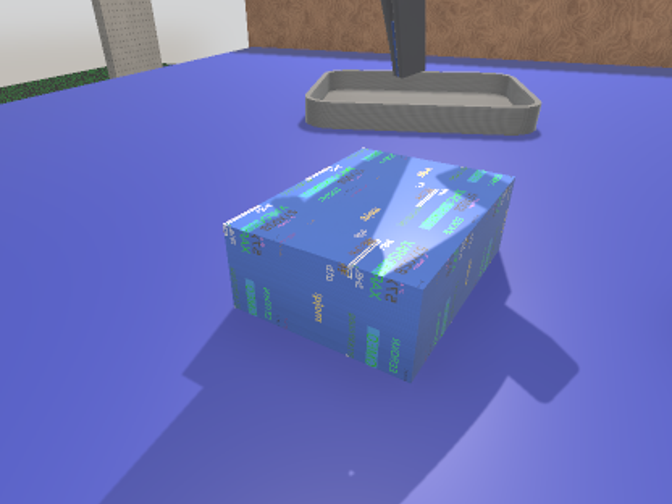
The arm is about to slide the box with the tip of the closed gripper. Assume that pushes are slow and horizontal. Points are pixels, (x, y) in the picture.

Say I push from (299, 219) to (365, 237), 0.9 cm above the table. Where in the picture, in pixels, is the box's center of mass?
(381, 238)

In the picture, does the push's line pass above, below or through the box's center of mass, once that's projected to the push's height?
Above it

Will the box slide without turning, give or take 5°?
No.
